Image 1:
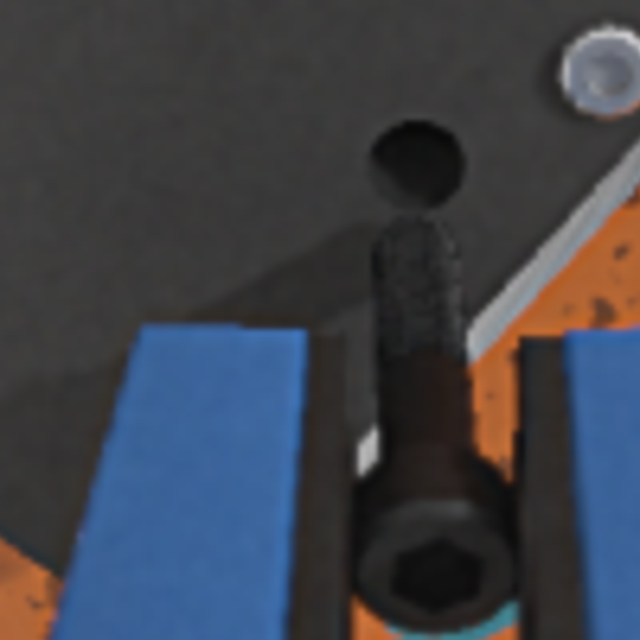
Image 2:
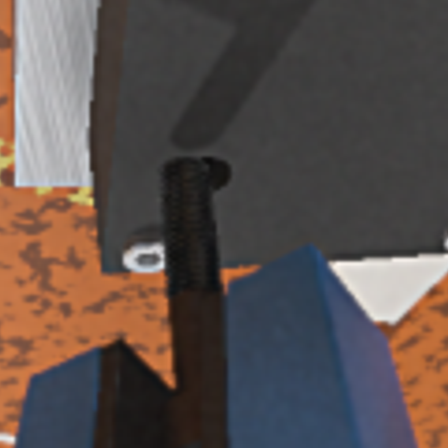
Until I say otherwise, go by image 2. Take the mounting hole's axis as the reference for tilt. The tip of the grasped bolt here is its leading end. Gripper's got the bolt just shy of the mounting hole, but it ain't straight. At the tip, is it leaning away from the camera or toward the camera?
Away

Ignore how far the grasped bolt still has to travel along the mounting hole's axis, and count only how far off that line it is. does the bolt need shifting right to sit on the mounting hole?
yes

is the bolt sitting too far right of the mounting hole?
no

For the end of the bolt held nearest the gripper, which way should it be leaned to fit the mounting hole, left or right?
right

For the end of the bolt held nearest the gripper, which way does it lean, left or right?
left

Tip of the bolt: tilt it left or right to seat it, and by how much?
Left by 3°

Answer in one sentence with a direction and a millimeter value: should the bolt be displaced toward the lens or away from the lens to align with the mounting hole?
It should be displaced 5 mm away from the lens.
